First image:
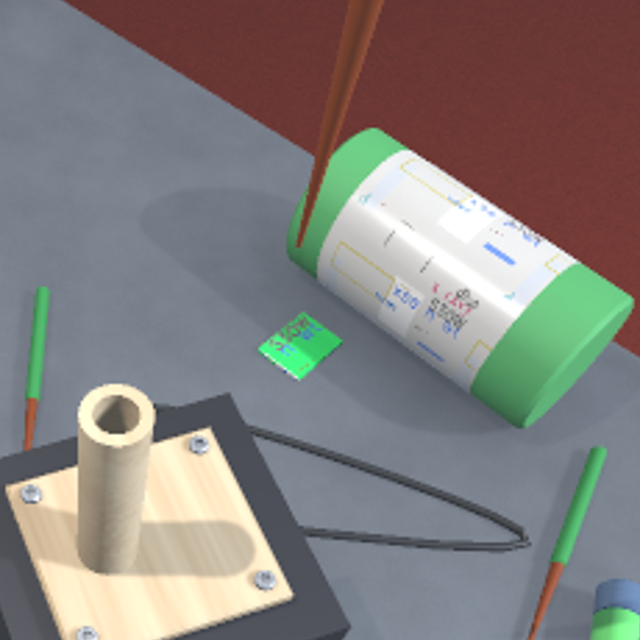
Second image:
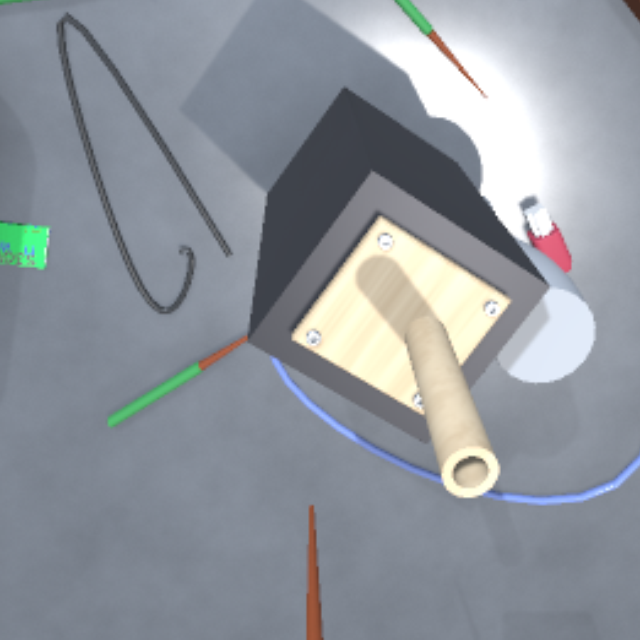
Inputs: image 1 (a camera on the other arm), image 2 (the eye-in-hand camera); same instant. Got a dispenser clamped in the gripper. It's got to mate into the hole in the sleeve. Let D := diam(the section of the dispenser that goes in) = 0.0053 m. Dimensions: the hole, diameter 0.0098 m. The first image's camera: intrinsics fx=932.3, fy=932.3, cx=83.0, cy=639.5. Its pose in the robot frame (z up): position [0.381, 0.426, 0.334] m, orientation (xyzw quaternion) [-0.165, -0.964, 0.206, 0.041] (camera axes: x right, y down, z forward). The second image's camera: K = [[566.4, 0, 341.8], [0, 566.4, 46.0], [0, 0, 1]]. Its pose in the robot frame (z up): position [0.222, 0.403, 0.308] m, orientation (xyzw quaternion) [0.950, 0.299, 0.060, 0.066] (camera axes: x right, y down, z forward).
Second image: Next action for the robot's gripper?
Shift the dispenser 38.9 mm right and 20.2 mm away from the camera. Then guide it straight in.
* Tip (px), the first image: (298, 246)
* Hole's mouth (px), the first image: (116, 414)
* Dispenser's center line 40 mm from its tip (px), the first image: (355, 41)
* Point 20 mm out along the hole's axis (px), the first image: (121, 344)
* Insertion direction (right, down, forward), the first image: [-0.01, 0.41, 0.91]
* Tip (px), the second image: (311, 506)
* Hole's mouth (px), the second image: (470, 472)
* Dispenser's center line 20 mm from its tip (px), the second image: (313, 609)
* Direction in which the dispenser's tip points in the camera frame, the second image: [-0.07, -0.16, 0.98]
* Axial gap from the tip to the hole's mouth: 18.0 mm
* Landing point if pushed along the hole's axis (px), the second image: (310, 438)
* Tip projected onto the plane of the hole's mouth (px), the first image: (279, 313)

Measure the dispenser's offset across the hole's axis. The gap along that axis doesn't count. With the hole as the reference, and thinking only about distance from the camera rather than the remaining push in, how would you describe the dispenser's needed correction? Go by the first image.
Closer to the camera

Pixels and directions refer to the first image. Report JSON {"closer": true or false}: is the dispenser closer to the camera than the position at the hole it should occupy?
{"closer": false}
